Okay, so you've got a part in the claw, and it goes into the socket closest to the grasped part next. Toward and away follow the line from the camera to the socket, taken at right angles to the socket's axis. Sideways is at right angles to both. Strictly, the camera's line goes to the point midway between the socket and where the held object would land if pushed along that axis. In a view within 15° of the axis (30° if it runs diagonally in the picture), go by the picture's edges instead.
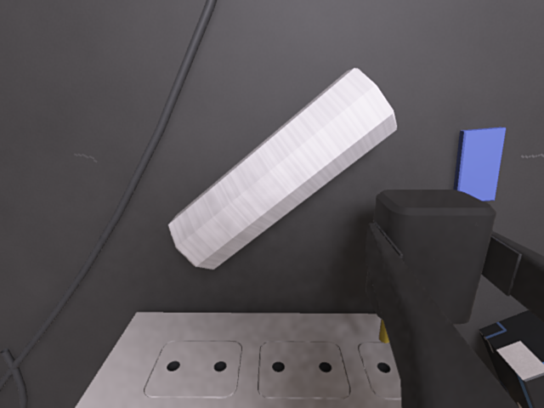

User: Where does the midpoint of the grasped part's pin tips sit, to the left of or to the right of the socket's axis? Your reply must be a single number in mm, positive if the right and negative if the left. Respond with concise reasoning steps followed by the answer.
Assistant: Tip at (407, 340), socket at (407, 367)
Gap along the axis ≈ 10.4 mm
Pushed straight in, it lands at (403, 360)
Its miss has a component of 4.8 px to the left
Scale that way ≈ 2.79 px/mm
Offset = 4.8 / 2.79 = 1.7 mm
Answer: -1.7
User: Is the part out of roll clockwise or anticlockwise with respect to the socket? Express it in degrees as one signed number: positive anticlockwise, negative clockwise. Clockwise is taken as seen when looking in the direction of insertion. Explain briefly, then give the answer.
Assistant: Across its tip, its midline runs from (378, 340) to (436, 340)
Matched to the socket, that would run from (378, 340) to (436, 340)
So it's rolled about 0°
Answer: 0
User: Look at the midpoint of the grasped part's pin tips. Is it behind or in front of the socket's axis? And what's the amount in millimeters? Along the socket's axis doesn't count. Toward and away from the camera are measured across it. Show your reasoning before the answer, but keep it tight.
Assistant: Tip at (407, 340), socket at (407, 367)
Gap along the axis ≈ 10.4 mm
Pushed straight in, it lands at (403, 360)
Its miss has a component of 5.8 px away from the viewer
Scale that way ≈ 1.77 px/mm
Offset = 5.8 / 1.77 = 3.3 mm
Answer: Behind, 3.3 mm
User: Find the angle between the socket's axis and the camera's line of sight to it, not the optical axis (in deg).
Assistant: 47°
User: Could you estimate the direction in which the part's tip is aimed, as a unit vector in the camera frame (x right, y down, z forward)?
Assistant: [0.00, 0.95, 0.32]
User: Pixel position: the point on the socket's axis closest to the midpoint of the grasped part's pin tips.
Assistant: (411, 347)
